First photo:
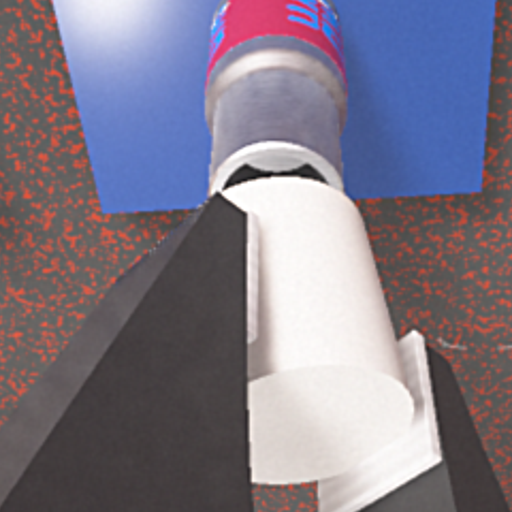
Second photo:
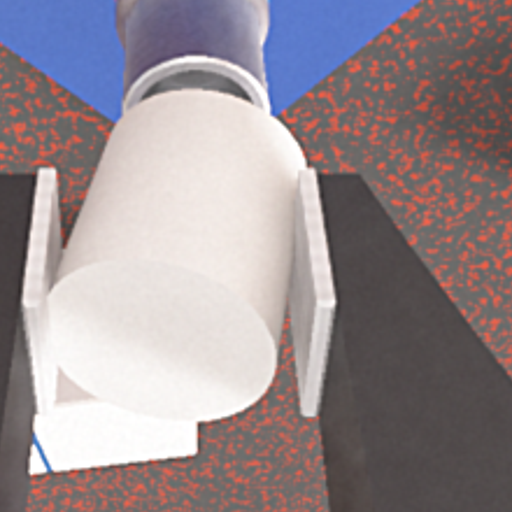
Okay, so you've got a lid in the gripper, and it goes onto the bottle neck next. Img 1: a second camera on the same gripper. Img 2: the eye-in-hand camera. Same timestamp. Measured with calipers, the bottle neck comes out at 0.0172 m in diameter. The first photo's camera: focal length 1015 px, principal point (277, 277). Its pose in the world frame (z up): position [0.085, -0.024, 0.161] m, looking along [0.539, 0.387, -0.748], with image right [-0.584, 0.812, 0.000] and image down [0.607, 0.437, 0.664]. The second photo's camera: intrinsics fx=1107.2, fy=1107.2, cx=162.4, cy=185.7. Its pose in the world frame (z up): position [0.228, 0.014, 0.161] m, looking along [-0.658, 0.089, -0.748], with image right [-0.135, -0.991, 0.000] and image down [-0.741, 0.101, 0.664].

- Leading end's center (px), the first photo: (270, 244)
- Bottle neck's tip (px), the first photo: (276, 201)
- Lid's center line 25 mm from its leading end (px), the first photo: (305, 423)
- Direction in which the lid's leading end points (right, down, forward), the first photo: [-0.15, -0.76, 0.64]
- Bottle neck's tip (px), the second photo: (195, 119)
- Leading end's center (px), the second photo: (205, 170)
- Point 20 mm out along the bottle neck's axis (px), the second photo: (199, 238)
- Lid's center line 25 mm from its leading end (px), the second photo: (158, 339)
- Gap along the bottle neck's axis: 9.2 mm
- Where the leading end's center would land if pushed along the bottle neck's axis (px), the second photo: (203, 119)
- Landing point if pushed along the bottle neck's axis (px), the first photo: (271, 197)
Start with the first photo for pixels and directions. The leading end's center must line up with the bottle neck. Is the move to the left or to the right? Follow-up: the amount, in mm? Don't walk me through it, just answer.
Right, 0.7 mm
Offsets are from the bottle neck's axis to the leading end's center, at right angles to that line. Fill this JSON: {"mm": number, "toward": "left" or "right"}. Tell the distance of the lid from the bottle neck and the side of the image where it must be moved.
{"mm": 0.7, "toward": "right"}
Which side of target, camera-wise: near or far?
Near.
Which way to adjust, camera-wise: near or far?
Far.
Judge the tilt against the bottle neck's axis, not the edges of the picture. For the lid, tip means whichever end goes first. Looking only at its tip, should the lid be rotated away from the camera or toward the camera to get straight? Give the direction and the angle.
Away from the camera, 8°
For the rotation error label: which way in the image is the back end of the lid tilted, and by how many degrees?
Right, 8°
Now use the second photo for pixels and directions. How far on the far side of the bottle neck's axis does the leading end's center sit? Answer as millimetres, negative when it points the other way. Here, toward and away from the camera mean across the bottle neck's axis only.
0.0
